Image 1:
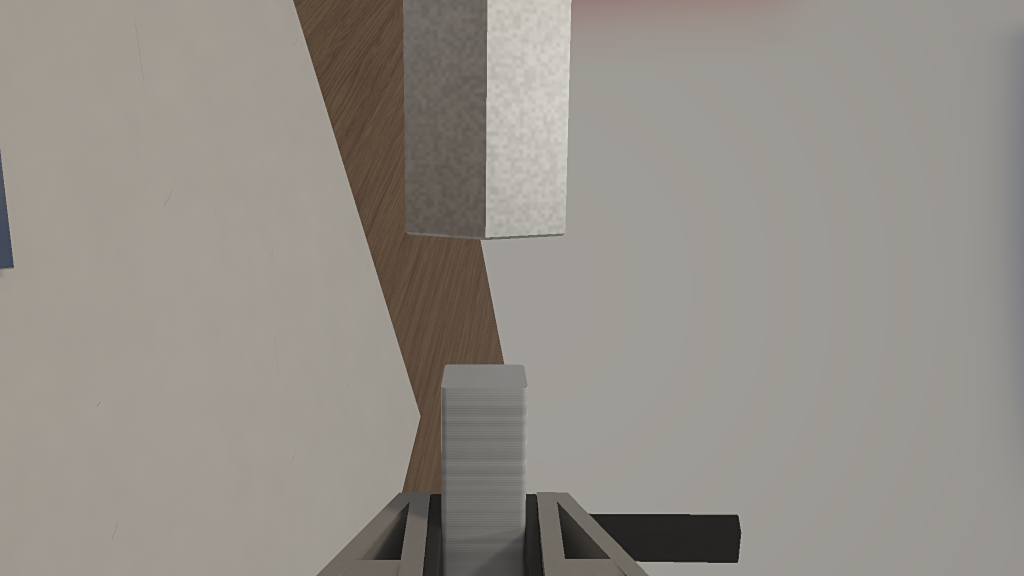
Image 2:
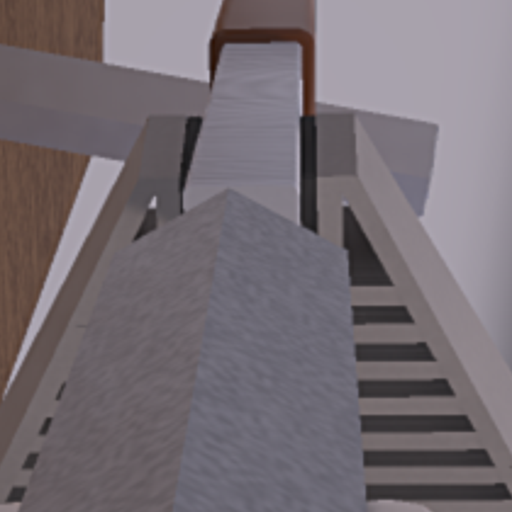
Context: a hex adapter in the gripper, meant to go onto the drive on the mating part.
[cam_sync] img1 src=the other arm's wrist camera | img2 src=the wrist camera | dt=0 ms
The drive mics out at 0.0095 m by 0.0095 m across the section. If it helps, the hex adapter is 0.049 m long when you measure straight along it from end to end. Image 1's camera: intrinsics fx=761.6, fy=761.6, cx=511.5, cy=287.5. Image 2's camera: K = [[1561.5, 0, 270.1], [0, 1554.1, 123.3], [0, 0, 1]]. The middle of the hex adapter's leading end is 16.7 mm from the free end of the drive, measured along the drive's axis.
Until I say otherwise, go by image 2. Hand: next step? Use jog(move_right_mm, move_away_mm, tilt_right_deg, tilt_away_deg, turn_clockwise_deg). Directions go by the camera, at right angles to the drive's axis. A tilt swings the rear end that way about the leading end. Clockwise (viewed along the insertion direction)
jog(0.0, 0.0, 0, 0, 0)
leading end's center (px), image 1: [485, 230]
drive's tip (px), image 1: [484, 375]
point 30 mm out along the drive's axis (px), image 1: [486, 107]
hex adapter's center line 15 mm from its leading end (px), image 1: [486, 91]
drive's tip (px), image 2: [241, 240]
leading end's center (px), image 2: [232, 313]
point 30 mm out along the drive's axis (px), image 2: [222, 388]
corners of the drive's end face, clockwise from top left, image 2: [182, 186], [298, 185], [299, 294], [186, 295]
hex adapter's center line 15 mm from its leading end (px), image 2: [221, 398]
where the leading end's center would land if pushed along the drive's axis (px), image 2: [241, 240]
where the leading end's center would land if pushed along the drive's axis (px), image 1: [484, 375]

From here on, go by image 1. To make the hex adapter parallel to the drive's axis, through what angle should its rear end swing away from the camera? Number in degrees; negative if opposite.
0
